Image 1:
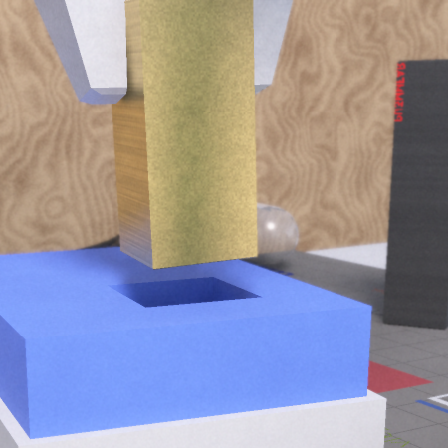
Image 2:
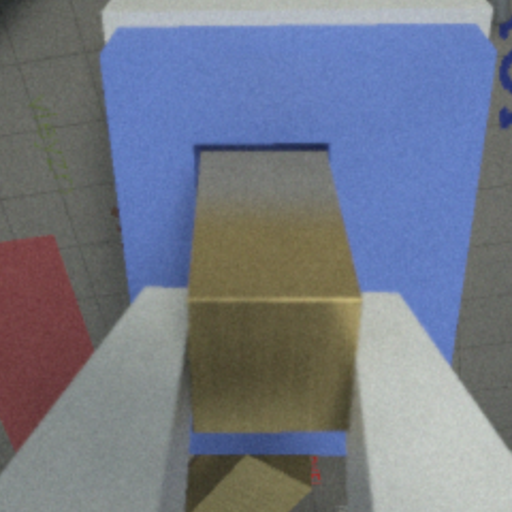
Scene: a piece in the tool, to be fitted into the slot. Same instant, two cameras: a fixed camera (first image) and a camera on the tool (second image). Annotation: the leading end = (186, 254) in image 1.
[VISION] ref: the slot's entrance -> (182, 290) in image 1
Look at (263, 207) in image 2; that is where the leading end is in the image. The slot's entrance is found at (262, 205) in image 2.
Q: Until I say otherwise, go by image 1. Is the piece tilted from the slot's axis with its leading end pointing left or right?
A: right
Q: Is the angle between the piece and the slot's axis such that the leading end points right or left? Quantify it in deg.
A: 2 degrees right
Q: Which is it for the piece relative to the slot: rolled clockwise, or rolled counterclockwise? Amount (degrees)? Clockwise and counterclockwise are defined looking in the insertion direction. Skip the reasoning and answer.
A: 2 degrees clockwise
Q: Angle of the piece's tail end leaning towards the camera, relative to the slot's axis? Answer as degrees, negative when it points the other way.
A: +2
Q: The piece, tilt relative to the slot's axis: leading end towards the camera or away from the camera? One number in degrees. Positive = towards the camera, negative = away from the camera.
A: -2
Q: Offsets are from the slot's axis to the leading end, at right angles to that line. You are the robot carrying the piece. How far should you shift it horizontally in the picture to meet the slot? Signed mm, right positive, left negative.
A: -1.0 mm
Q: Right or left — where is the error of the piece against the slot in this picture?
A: Right
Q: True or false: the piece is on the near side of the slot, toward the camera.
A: True
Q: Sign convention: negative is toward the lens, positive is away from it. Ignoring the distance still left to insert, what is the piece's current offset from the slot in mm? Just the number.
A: -3.6
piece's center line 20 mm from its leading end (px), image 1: (182, 157)
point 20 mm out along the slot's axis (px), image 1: (181, 197)
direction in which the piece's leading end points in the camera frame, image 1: [0.06, 0.95, 0.31]
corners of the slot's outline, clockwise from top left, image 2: (192, 143), (330, 143), (325, 262), (200, 262)
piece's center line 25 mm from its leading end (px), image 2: (267, 275)
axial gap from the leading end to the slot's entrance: 8.5 mm
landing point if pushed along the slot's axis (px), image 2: (264, 188)
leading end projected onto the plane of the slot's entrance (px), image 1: (186, 294)
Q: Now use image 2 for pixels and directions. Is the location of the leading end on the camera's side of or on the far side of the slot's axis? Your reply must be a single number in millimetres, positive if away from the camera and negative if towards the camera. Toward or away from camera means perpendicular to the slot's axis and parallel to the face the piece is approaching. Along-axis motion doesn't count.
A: -3.8
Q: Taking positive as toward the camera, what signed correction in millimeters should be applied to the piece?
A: -3.8 mm
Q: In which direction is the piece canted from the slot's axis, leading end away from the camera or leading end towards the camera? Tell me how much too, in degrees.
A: 1 degree away
